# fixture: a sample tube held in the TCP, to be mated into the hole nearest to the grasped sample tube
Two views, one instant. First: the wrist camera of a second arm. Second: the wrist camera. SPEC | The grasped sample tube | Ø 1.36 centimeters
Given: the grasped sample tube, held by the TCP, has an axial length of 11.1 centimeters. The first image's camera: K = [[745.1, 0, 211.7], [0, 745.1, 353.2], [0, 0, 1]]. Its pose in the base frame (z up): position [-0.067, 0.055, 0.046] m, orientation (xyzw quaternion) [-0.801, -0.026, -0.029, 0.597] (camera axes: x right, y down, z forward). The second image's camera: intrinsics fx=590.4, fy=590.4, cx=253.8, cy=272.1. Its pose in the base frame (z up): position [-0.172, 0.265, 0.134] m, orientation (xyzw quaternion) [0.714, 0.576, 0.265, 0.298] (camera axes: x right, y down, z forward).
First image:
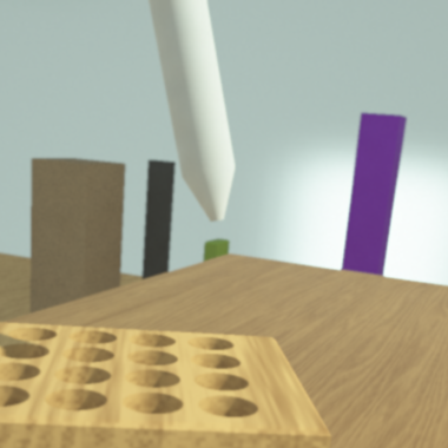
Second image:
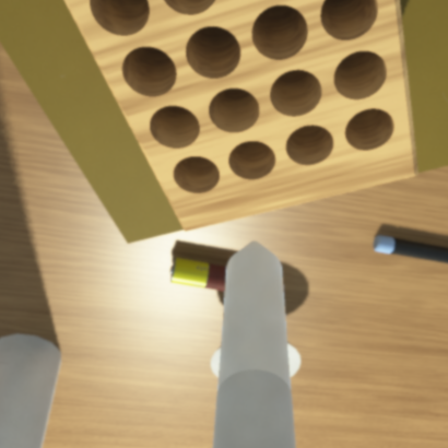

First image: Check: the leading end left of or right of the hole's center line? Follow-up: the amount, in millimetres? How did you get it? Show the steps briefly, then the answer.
Leading end at (217, 220), hole at (221, 381)
Gap along the axis ≈ 43.3 mm
Pushed straight in, it lands at (204, 380)
Its miss has a component of 17.0 px left
Scale that way ≈ 3.67 px/mm
Offset = 17.0 / 3.67 = 4.6 mm
Final answer: left, 4.6 mm

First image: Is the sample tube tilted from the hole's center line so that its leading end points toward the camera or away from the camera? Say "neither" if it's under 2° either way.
neither

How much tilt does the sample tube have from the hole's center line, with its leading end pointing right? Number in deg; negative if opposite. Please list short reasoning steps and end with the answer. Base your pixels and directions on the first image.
Leading end at (217, 220)
50 mm back along its center line: (179, 11)
If it were straight, that would be at (233, 7)
The difference has a component of 54.1 px left
At about 4.21 px/mm, that's 54.1 / 4.21 = 12.9 mm
Its back end leans asin(12.9 / 50) = 15° that way, so its leading end points right
Final answer: +15
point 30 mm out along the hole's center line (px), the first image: (230, 273)
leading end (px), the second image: (254, 246)
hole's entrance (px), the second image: (252, 160)
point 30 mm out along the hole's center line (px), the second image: (255, 224)
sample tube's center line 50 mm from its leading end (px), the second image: (254, 377)
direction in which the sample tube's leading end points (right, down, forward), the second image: [0.00, -0.53, 0.85]
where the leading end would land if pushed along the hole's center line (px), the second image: (249, 148)
